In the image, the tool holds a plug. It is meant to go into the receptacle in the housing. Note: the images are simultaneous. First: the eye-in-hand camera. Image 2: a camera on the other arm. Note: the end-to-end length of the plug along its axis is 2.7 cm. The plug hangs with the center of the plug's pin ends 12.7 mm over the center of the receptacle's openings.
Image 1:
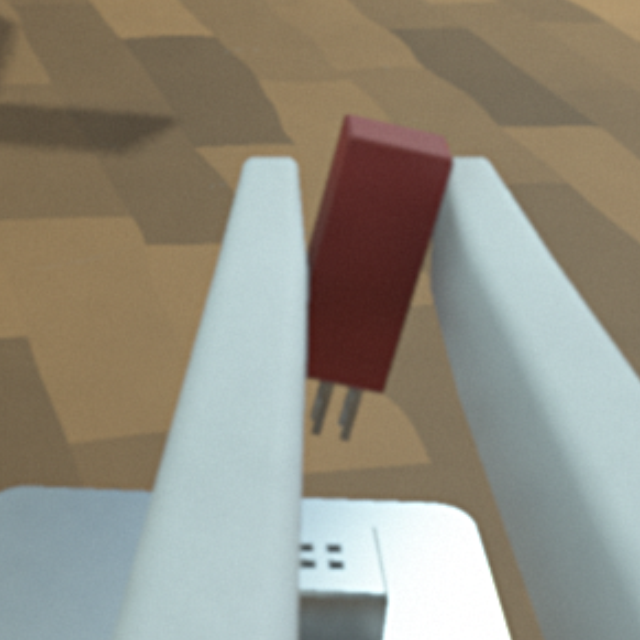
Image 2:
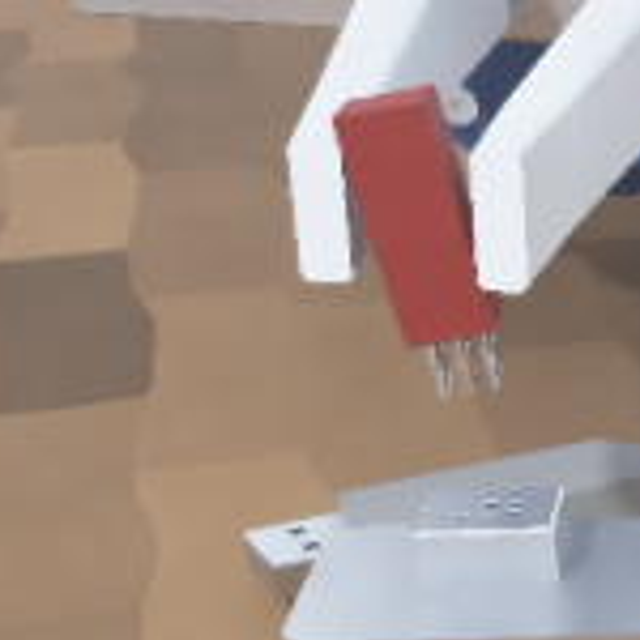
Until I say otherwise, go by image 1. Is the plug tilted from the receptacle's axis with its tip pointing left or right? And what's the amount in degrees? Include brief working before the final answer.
Tip at (314, 425)
20 mm back along its center line: (375, 216)
If it were straight, that would be at (336, 211)
The difference has a component of 39.7 px right
At about 12.24 px/mm, that's 39.7 / 12.24 = 3.2 mm
Its back end leans asin(3.2 / 20) = 9° that way, so its tip points left
Answer: left, 9°

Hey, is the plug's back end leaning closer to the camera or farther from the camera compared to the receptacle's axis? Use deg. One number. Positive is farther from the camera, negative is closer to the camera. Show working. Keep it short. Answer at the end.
If it were straight, the plug would be seen about 61° from end-on
It's seen about 63° from end-on
Its back end leans 63 - 61 = 2° farther from the camera, so its tip points closer to the camera
Answer: +2

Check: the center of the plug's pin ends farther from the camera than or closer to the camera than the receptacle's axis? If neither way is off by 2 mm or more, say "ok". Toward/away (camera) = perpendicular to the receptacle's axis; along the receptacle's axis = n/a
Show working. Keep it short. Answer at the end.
Image 1: tip at (314, 425), receptacle at (306, 555)
Image 2: tip at (473, 387), receptacle at (489, 509)
Let g be the gap along the axis, d the offset away from image 1's camera, and s the offset to the right in image 1
s ≈ -0.5 mm
In image 1 it looks 11.0 mm out along the axis: 0.83 g + 0.55 d = 11.0
In image 2 it looks 11.5 mm out along the axis: 0.93 g - 0.34 d + 0.11 s = 11.5
Solving: g = 12.7 mm, d = 0.8 mm
Answer: ok
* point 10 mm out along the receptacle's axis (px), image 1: (317, 458)
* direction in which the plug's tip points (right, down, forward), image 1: [-0.23, 0.90, 0.38]
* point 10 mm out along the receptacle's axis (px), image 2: (475, 411)
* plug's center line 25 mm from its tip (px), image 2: (390, 123)
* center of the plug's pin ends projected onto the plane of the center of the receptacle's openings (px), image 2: (491, 512)
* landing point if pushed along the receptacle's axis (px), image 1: (302, 549)
